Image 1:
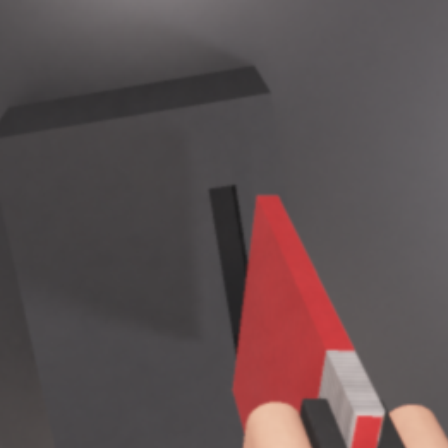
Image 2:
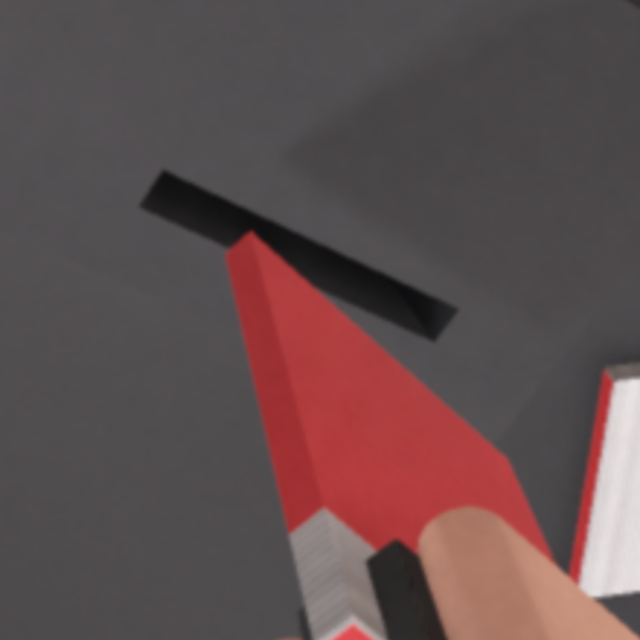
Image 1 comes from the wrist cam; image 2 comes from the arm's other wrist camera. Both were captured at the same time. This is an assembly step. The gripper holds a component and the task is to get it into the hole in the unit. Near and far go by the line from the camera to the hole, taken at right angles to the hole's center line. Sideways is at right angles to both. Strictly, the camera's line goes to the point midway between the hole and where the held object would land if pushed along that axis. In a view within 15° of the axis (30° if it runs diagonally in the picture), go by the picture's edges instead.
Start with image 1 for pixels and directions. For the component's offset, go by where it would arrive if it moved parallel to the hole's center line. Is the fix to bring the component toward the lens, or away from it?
Away from the lens, 2.5 mm.
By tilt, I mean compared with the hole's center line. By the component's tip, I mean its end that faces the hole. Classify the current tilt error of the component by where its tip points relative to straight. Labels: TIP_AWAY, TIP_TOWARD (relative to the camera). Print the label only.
TIP_TOWARD
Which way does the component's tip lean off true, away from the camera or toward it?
Toward
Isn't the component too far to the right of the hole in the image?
Yes
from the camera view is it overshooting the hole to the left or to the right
to the right
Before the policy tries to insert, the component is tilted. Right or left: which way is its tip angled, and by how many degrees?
Left, 3 degrees
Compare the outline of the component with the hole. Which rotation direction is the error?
Clockwise
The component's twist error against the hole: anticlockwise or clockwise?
The twist error is clockwise.
